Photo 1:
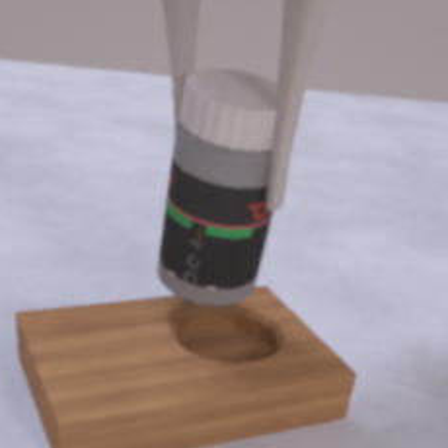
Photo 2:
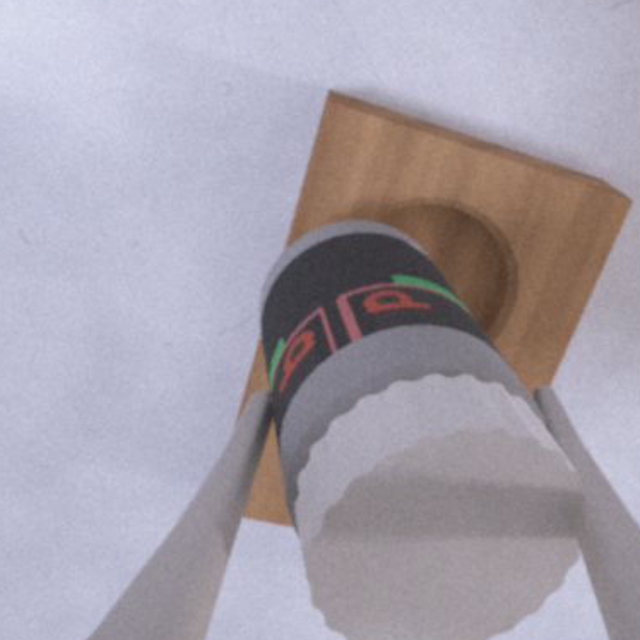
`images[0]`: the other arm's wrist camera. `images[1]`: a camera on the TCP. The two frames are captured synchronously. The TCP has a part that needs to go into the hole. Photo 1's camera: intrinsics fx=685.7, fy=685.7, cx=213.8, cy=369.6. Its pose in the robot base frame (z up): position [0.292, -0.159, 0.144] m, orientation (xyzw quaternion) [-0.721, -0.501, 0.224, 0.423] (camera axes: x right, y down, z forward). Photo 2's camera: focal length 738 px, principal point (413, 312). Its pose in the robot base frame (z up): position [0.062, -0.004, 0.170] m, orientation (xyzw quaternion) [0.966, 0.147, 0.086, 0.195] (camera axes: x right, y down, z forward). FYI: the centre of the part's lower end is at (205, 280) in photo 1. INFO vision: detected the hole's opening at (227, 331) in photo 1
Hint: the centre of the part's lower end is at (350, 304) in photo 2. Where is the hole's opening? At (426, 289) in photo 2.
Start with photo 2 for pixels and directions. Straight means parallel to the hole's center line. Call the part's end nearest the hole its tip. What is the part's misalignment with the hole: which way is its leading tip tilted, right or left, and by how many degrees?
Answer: Left, 7.6 degrees
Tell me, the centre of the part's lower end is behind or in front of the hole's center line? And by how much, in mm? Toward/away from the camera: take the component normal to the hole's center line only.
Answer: in front, 5.6 mm
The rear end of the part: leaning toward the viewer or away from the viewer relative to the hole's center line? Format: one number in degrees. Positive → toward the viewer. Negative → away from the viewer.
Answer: -3.7
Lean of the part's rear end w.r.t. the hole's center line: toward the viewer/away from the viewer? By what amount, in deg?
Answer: away, 3.7°
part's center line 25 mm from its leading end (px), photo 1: (216, 220)
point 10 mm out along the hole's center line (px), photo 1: (230, 307)
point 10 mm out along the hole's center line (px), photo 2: (432, 307)
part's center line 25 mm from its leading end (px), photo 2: (375, 364)
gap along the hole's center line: 12.9 mm
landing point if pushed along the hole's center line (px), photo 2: (348, 281)
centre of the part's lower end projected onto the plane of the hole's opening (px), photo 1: (202, 310)
